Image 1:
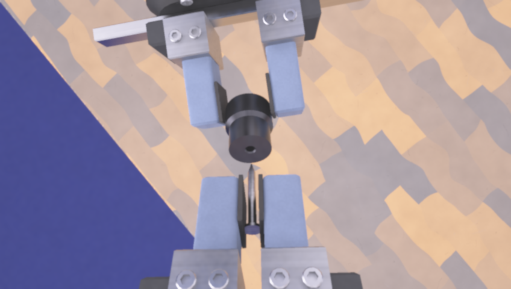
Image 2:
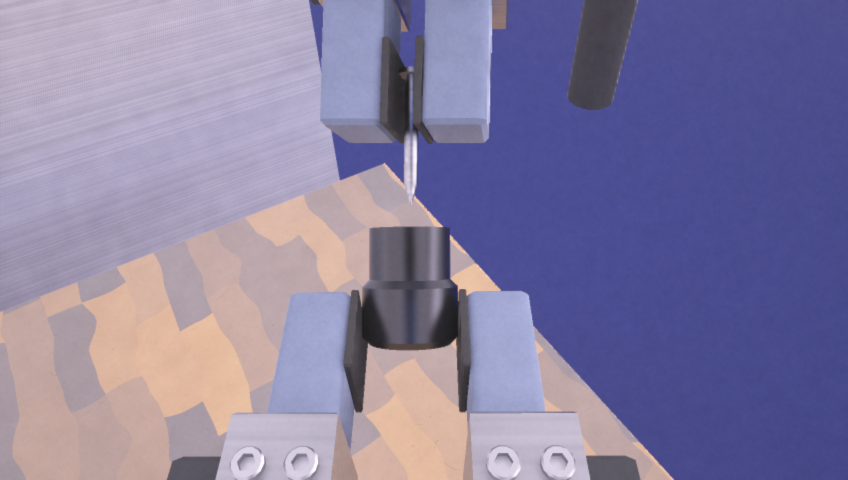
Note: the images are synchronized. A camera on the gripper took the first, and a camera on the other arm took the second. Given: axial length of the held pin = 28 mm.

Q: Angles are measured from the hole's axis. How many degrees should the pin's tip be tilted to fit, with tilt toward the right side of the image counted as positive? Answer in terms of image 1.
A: -2°

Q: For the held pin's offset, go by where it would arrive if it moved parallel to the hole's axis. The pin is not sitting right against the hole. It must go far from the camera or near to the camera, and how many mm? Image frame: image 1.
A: Near to the camera, by 2.4 mm.

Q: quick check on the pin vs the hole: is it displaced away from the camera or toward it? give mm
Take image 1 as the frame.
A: away from the camera, 2.4 mm
